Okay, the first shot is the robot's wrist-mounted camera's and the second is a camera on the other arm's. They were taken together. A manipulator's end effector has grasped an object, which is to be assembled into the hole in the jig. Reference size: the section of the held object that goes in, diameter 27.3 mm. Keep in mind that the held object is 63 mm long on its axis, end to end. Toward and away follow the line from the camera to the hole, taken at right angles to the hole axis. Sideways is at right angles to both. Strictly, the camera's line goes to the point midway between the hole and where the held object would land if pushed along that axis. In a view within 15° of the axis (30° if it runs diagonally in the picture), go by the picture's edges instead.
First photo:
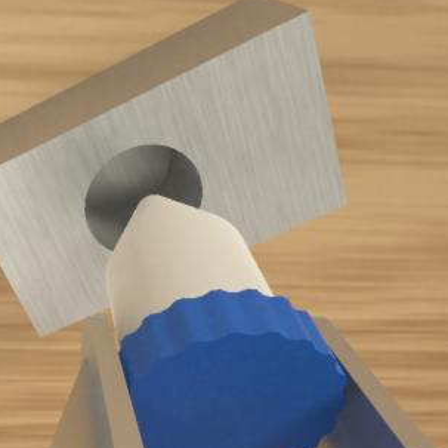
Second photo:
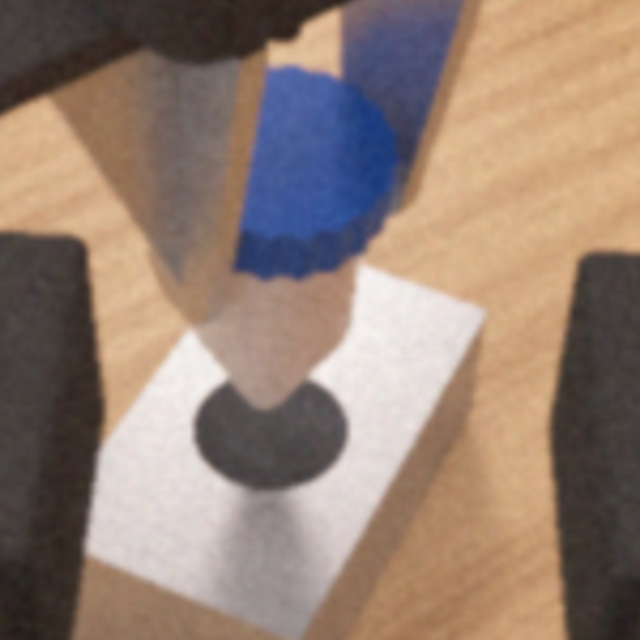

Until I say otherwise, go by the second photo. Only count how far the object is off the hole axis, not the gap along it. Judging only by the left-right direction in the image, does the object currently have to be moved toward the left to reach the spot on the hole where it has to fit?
No

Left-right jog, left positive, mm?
-1.3 mm

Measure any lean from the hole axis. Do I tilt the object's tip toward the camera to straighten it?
Yes.

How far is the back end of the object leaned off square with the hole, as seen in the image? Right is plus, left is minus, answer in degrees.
2°

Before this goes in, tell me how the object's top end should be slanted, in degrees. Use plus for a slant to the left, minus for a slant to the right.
+2°

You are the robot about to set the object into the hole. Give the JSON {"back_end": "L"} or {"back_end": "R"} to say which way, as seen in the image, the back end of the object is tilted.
{"back_end": "R"}

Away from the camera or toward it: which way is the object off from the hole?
away
